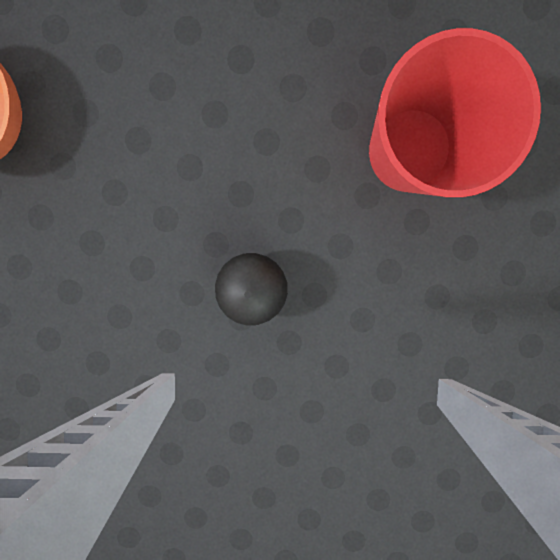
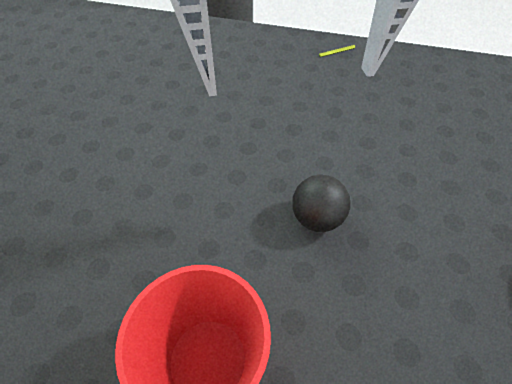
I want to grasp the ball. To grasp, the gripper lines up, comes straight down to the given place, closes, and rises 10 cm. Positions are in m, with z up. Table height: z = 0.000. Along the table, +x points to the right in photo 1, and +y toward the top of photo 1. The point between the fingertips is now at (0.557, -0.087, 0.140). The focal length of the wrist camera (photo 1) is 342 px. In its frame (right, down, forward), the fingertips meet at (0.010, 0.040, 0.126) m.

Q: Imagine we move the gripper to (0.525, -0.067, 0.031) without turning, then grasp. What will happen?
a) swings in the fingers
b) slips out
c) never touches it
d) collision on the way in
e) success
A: e
